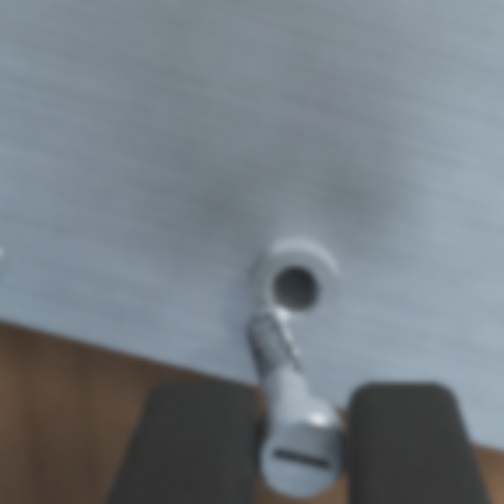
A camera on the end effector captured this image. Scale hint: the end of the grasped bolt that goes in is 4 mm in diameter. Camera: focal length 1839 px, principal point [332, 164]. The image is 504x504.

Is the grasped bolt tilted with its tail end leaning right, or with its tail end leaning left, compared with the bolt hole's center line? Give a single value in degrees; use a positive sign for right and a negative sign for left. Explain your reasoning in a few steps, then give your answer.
Tip at [266, 327]
20 mm back along its center line: [294, 425]
If it were straight, that would be at [270, 425]
The difference has a component of 23.9 px right
At about 11.99 px/mm, that's 23.9 / 11.99 = 2.0 mm
Its tail end leans asin(2.0 / 20) = 6° that way, so its tip points left
Answer: 6
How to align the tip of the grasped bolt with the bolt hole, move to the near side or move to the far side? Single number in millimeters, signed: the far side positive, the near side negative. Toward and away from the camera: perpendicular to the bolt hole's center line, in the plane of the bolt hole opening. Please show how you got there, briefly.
Tip at [266, 327], bolt hole at [295, 291]
Gap along the axis ≈ 2.7 mm
Pushed straight in, it lands at [266, 316]
Its miss has a component of 23.6 px to the far side
Scale that way ≈ 9.72 px/mm
Offset = 23.6 / 9.72 = 2.4 mm
Answer: -2.4
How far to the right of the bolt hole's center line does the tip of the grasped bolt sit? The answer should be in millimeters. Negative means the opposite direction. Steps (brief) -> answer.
Tip at [266, 327], bolt hole at [295, 291]
Gap along the axis ≈ 2.7 mm
Pushed straight in, it lands at [266, 316]
Its miss has a component of 30.3 px left
Scale that way ≈ 10.55 px/mm
Offset = 30.3 / 10.55 = 2.9 mm
Answer: -2.9
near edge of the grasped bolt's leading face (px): [265, 308]
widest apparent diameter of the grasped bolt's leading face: 43 px
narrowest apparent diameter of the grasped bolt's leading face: 38 px
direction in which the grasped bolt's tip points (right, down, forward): [-0.15, -0.33, 0.93]
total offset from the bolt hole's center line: 3.8 mm
